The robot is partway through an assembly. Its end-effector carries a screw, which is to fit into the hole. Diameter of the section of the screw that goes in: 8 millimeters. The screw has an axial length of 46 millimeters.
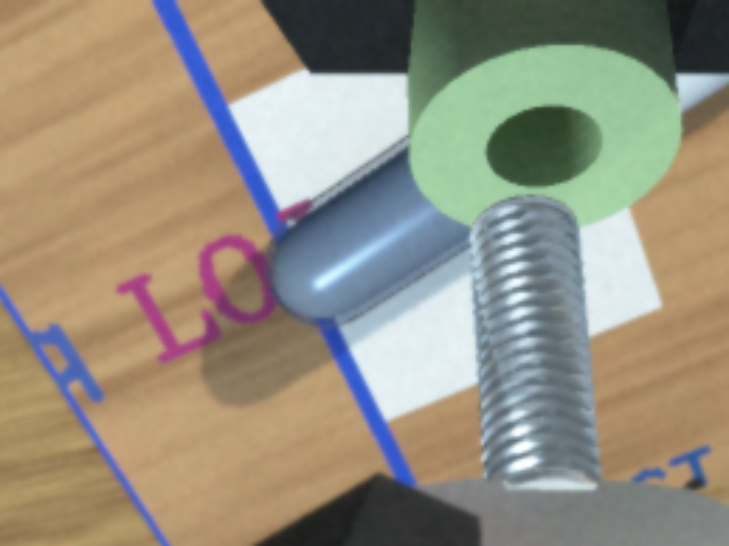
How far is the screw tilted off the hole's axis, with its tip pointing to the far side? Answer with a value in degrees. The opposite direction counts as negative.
0
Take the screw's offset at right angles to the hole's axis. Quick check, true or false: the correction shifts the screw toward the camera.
False
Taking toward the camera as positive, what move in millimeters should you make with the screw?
-5 mm
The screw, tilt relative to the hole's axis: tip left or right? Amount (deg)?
0 degrees
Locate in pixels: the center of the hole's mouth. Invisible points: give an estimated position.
(544, 147)
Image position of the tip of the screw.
(523, 228)
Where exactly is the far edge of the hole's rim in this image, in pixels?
(546, 186)
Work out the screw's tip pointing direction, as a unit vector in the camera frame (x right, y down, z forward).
[0.00, -0.92, 0.40]
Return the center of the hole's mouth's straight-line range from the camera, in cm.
13.0 cm
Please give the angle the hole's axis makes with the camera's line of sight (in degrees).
49
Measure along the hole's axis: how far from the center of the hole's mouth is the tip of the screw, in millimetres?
12 mm
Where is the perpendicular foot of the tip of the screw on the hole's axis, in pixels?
(554, 270)
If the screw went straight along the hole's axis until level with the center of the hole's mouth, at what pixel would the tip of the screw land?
(514, 102)
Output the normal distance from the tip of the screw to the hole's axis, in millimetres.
6
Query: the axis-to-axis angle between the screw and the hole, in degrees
0
